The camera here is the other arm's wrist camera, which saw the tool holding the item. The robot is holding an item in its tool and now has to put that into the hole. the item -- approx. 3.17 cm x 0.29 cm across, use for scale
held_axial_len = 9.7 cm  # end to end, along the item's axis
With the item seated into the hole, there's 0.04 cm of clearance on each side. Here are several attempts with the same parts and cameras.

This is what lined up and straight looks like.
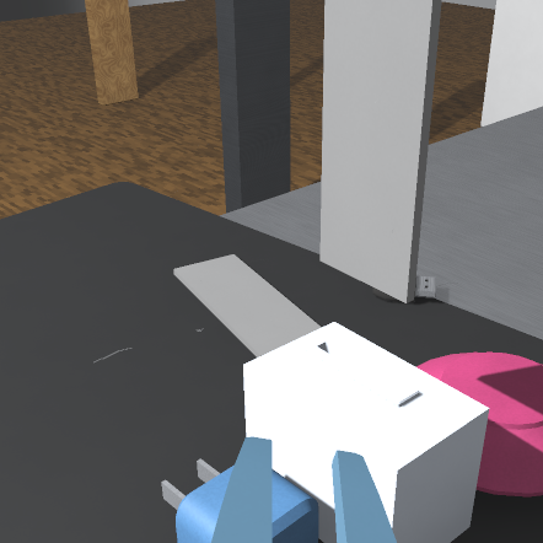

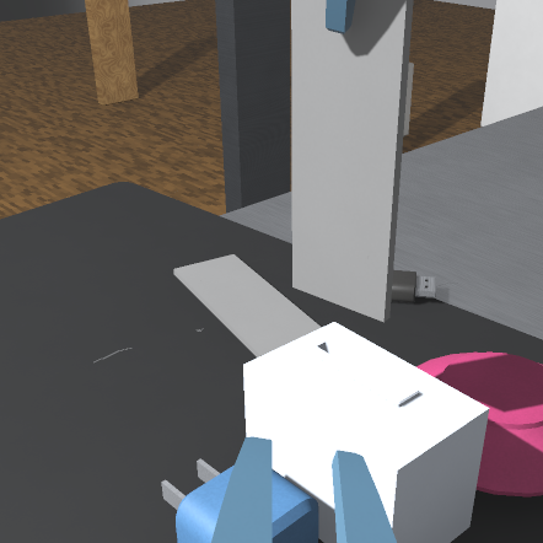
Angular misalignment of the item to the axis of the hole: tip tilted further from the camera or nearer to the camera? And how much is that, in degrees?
0 degrees

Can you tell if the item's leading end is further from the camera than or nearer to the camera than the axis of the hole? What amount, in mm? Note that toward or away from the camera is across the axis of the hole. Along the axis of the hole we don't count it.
Further, 7.8 mm

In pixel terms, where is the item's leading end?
(339, 302)

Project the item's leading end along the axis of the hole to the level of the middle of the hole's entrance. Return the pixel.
(337, 351)

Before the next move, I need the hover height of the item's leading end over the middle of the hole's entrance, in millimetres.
16.3 mm

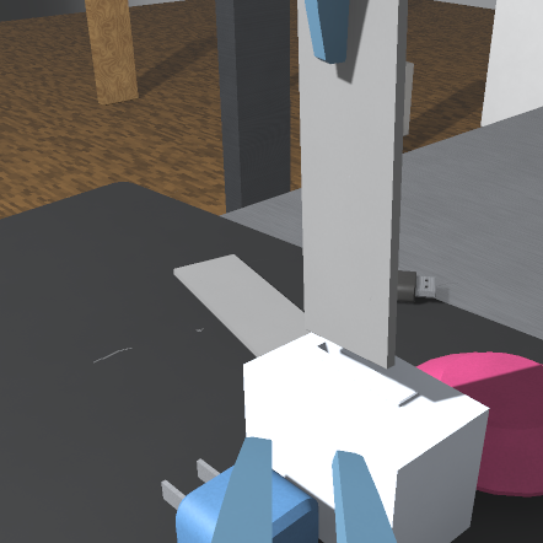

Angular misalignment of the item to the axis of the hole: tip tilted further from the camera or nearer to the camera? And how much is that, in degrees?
Nearer, 5 degrees

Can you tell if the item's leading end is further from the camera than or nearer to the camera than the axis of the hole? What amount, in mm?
Nearer, 5.8 mm

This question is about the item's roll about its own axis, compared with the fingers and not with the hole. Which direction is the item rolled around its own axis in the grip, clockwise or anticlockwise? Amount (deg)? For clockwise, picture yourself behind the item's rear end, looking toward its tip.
Anticlockwise, 8 degrees

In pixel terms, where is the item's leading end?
(347, 346)

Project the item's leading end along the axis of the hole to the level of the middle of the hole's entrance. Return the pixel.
(346, 378)

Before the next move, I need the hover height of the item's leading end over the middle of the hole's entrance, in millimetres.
10.4 mm

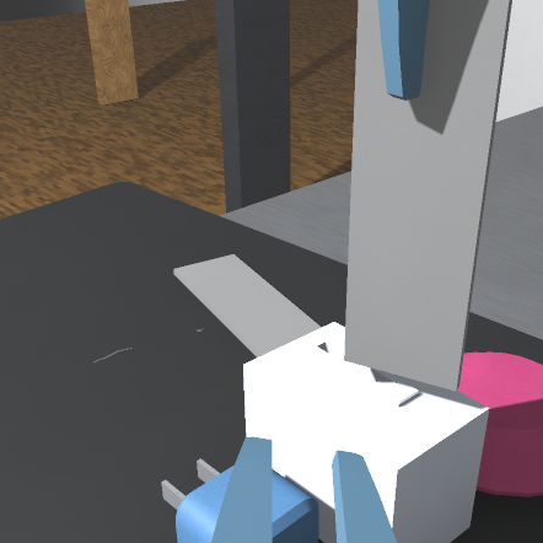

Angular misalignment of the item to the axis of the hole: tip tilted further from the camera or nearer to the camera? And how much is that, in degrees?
0 degrees

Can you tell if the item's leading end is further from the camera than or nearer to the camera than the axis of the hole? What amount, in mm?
Nearer, 9.6 mm

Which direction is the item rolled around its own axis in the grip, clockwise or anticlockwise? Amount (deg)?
Anticlockwise, 21 degrees

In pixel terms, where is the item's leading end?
(400, 373)

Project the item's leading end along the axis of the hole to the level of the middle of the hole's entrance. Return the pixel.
(398, 390)

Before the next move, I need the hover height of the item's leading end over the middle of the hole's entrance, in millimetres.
5.5 mm

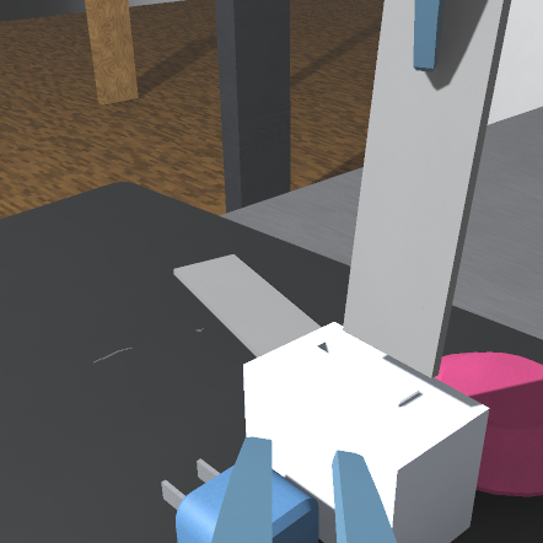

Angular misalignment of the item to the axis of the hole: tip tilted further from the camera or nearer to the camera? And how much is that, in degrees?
Nearer, 5 degrees

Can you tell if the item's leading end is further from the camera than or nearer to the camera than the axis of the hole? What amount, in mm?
Nearer, 6.4 mm

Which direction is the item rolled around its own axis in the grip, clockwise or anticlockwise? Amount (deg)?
Clockwise, 29 degrees

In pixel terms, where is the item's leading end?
(388, 352)

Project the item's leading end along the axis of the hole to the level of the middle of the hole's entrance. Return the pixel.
(386, 382)

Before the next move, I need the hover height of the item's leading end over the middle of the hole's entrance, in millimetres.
9.8 mm

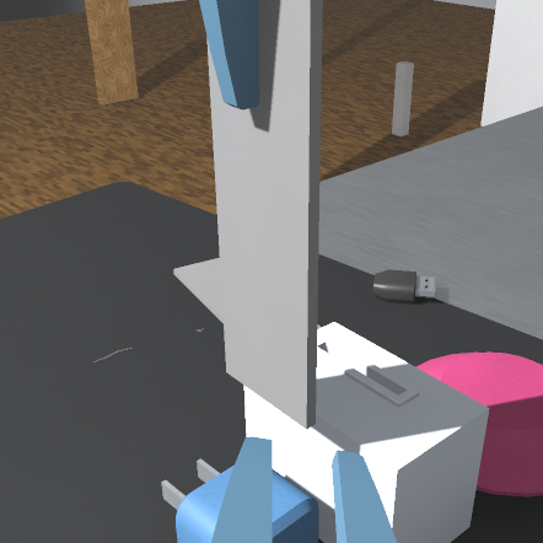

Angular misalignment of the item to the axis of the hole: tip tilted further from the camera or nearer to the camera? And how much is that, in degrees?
0 degrees

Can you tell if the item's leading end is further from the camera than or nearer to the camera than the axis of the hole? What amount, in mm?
Nearer, 23.4 mm

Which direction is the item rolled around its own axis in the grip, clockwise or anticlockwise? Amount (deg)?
0 degrees

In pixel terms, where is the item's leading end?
(268, 397)

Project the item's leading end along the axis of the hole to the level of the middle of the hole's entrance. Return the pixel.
(269, 417)

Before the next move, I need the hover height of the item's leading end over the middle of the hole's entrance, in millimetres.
6.2 mm

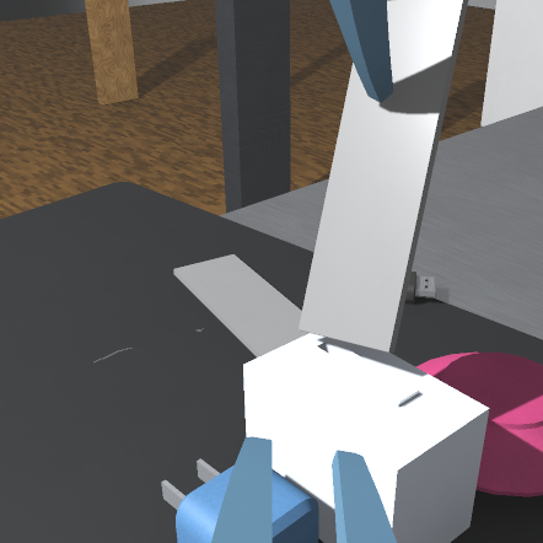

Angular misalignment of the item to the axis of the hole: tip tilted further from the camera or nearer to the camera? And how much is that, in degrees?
Nearer, 29 degrees

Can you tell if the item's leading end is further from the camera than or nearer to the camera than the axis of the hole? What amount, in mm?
Further, 4.7 mm

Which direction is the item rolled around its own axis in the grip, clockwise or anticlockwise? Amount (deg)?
Anticlockwise, 26 degrees

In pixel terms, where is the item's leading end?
(344, 341)

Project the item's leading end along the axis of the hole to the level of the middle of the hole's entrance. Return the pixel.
(343, 357)

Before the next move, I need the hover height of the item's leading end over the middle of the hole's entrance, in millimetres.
5.4 mm

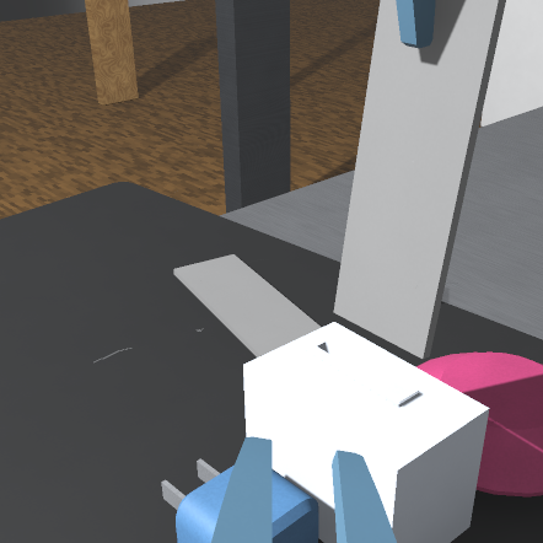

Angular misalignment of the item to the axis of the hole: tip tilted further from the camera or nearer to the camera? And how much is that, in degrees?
Nearer, 7 degrees

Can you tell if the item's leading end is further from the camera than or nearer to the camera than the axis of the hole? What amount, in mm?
Nearer, 4.9 mm

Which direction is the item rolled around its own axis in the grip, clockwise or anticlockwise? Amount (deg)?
0 degrees

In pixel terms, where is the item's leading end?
(379, 334)

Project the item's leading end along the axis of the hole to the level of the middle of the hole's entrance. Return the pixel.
(376, 378)

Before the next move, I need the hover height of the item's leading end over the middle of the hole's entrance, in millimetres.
14.4 mm
